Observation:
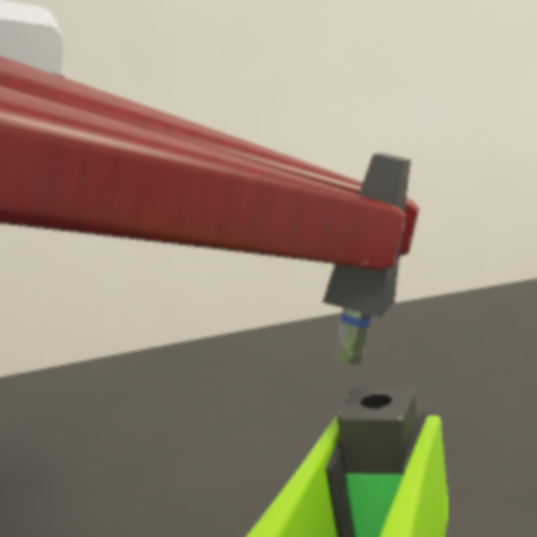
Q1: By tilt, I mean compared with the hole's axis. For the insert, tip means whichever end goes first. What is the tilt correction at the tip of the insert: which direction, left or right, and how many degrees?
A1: Right, 18°
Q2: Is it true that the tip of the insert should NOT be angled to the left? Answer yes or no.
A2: yes
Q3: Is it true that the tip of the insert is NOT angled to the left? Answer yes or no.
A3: no
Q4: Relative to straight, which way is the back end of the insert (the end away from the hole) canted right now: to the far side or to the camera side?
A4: Far side
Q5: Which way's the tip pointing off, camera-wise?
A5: Toward the camera.
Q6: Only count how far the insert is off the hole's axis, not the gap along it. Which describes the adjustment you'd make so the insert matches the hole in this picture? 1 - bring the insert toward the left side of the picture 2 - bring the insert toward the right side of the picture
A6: 2
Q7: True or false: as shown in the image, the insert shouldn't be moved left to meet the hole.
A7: True
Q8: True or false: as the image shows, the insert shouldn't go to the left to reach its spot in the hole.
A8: True
